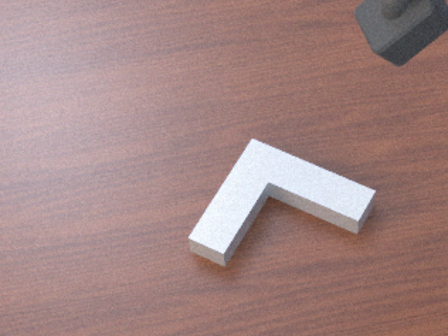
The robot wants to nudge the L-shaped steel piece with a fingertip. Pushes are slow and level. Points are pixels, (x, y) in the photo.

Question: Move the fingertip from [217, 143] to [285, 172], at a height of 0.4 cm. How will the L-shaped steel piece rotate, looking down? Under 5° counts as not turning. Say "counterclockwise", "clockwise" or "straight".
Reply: clockwise

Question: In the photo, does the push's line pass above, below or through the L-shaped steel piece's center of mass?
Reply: Above it

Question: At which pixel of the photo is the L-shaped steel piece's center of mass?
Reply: [274, 198]

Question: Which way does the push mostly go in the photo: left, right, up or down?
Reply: right
